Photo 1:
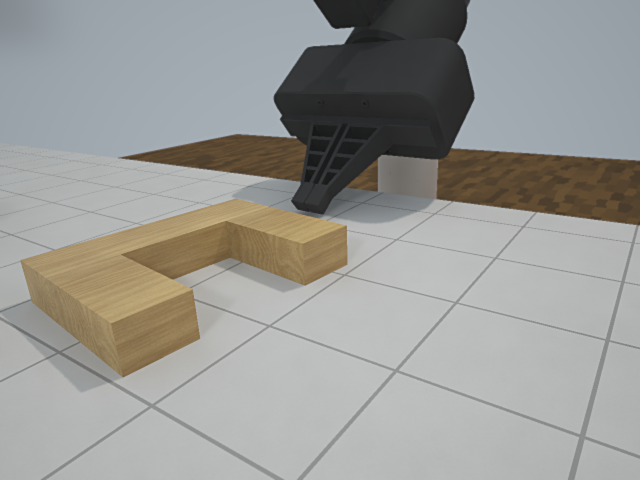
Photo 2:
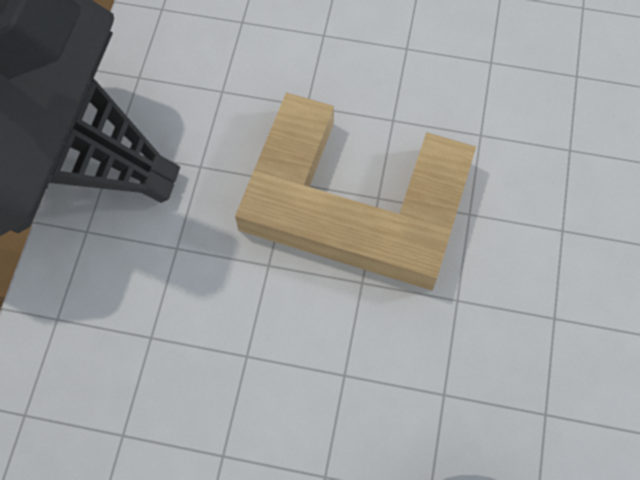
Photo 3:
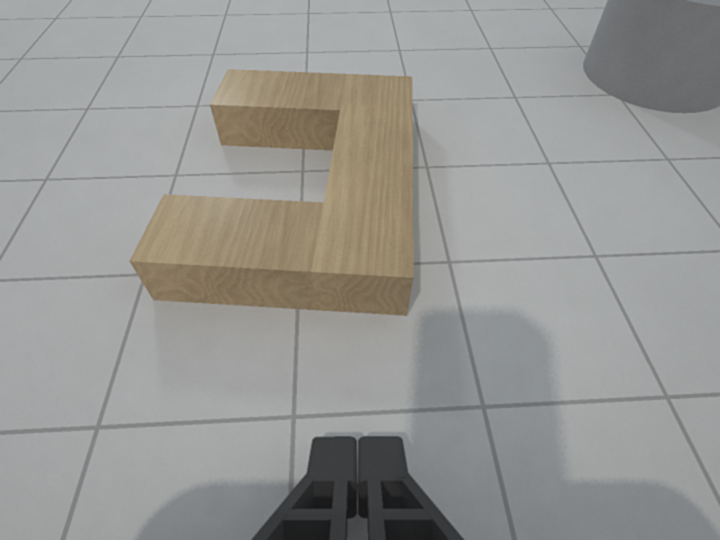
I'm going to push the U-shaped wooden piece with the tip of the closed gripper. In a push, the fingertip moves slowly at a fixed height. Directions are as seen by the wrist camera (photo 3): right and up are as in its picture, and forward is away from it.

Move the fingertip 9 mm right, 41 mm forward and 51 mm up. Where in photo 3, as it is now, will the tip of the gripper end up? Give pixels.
[385, 246]

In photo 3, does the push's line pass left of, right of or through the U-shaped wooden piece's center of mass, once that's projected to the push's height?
Right of it

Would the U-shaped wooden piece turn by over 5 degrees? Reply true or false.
true

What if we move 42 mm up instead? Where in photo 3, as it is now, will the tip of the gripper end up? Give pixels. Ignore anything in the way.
[357, 275]

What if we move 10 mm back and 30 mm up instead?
[357, 332]

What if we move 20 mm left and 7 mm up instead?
[273, 422]

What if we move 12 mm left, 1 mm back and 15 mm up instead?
[304, 392]

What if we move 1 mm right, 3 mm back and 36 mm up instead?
[361, 300]

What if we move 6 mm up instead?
[357, 430]
